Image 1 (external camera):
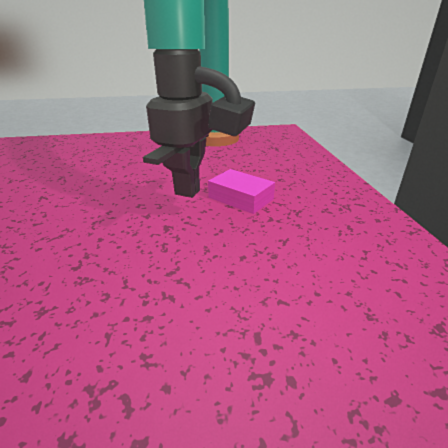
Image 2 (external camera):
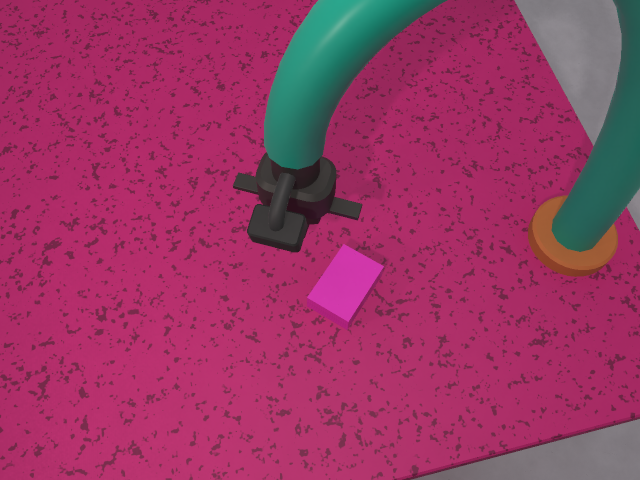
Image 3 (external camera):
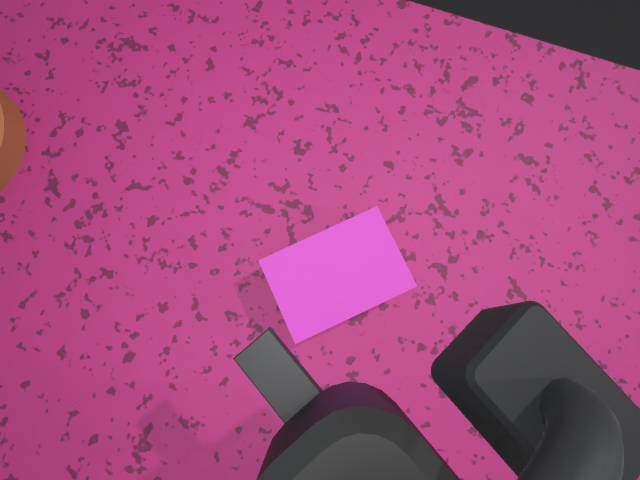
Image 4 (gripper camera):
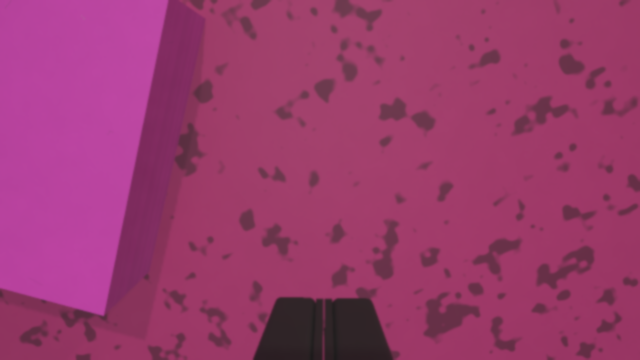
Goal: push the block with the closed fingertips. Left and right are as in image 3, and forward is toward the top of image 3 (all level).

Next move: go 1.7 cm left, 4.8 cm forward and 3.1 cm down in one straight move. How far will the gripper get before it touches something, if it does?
About 4.0 cm
